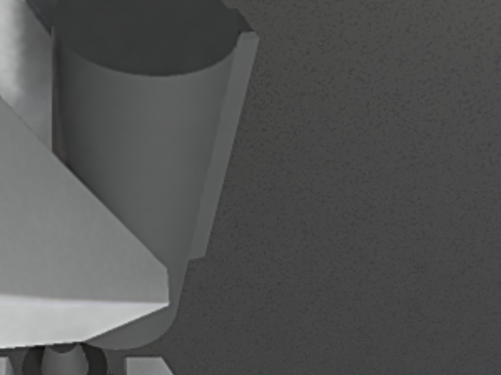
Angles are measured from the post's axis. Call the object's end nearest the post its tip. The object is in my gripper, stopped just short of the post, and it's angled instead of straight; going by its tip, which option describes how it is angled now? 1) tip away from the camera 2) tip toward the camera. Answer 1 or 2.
2
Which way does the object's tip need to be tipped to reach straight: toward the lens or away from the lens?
Away from the lens, by 2°.
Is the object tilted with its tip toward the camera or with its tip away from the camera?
It's tilted 2° with its tip toward the camera.
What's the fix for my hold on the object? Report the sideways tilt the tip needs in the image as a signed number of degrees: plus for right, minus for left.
4°
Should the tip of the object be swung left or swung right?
It should be swung right.
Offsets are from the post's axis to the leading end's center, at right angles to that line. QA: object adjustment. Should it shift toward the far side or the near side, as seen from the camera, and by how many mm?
Near side, 6.5 mm
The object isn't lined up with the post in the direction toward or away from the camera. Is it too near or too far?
Too far
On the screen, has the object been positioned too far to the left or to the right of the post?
It has been positioned too far to the right.
